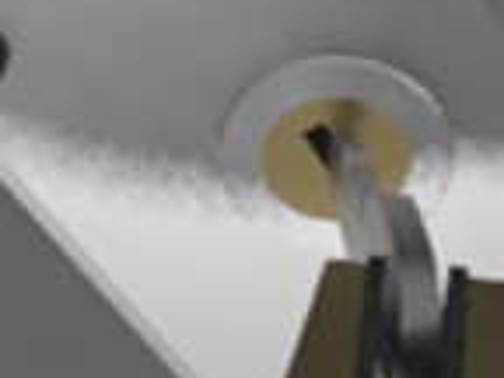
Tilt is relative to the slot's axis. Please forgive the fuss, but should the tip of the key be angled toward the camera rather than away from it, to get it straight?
Yes
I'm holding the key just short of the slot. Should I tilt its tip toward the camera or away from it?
Toward the camera.
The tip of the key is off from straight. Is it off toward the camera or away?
away
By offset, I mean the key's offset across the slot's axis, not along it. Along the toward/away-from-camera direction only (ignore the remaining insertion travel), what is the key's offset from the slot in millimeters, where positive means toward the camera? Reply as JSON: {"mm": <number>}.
{"mm": 2.3}
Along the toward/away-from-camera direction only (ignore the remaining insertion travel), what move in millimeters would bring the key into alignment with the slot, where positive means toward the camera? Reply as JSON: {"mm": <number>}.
{"mm": -2.3}
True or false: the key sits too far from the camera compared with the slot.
False
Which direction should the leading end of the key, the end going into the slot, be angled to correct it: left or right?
right
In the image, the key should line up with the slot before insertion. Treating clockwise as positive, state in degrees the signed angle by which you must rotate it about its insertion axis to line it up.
-35°
